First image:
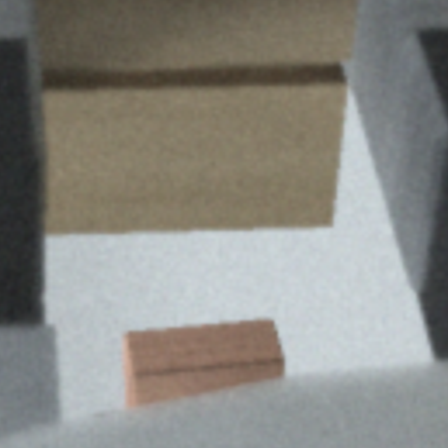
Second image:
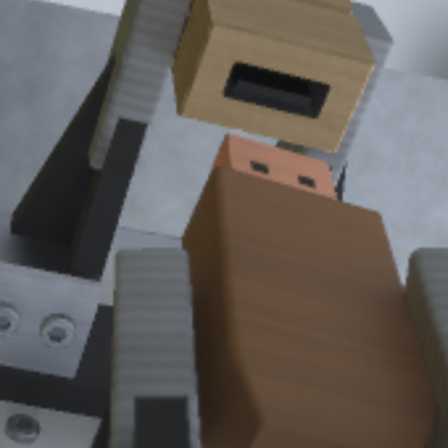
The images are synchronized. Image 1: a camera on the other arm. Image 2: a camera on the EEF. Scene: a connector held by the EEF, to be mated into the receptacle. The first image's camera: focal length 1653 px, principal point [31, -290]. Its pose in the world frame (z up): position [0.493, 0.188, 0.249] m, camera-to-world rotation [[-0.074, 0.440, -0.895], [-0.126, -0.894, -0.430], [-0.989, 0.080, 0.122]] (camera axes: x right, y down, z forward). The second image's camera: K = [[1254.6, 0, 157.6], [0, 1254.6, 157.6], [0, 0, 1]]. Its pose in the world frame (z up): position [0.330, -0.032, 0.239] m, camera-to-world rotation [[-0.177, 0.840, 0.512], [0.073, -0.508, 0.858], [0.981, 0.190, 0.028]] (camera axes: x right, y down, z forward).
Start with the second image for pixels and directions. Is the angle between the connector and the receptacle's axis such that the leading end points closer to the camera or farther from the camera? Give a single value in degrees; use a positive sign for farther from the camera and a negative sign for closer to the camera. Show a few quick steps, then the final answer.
If it were straight, the connector would be seen about 33° from end-on
It's seen about 32° from end-on
Its back end leans 33 - 32 = 1° closer to the camera, so its leading end points farther from the camera
Answer: +1
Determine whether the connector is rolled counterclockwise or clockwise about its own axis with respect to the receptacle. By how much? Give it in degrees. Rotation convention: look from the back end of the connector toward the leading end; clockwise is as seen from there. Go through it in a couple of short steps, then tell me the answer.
Across its leading end, its midline runs from [218, 148] to [320, 178]
Matched to the receptacle, that would run from [217, 150] to [321, 176]
So it's rolled about 2° clockwise
Answer: Clockwise, 2°
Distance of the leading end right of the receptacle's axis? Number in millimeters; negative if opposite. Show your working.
Leading end at [270, 163], receptacle at [276, 90]
Gap along the axis ≈ 17.7 mm
Pushed straight in, it lands at [250, 85]
Its miss has a component of 23.4 px left
Scale that way ≈ 8.29 px/mm
Offset = 23.4 / 8.29 = 2.8 mm
Answer: -2.8
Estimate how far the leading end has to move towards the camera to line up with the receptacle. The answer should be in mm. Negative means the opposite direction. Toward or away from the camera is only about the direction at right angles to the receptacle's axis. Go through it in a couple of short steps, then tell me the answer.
The second image: leading end at [270, 163], receptacle at [276, 90]
The first image: leading end at [203, 344], receptacle at [170, 169]
Let g be the gap along the axis, d the offset away from the second image's camera, and s the offset to the right in the second image
s ≈ -2.8 mm
In the second image it looks 7.5 mm out along the axis: 0.5 g + 0.87 d + 0.02 s = 7.5
In the first image it looks 13.0 mm out along the axis: 0.75 g + 0.61 d - 0.26 s = 13.0
Solving: g = 17.5 mm, d = -1.3 mm
Answer: -1.3
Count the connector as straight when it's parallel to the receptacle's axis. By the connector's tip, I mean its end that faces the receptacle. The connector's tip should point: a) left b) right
a
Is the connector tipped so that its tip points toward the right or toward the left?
Its tip points toward the right.
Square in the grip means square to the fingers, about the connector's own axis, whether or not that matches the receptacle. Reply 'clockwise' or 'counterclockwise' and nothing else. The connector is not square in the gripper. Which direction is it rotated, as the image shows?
clockwise
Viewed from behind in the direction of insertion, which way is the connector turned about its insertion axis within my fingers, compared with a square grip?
Clockwise
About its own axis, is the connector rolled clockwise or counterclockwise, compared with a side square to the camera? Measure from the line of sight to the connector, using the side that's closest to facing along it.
Clockwise
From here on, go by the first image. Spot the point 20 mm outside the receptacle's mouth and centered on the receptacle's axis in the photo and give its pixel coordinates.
[160, 365]
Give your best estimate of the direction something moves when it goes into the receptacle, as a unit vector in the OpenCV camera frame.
[0.00, -0.90, -0.44]
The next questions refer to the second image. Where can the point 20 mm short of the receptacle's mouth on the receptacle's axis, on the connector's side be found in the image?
[301, 180]
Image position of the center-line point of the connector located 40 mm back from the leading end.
[314, 419]
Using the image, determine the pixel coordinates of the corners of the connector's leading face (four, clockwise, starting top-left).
[226, 131], [328, 162], [312, 194], [211, 165]
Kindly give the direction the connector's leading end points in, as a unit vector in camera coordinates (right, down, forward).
[-0.01, -0.52, 0.85]
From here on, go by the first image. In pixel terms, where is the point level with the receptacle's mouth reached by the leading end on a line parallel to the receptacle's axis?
[215, 169]
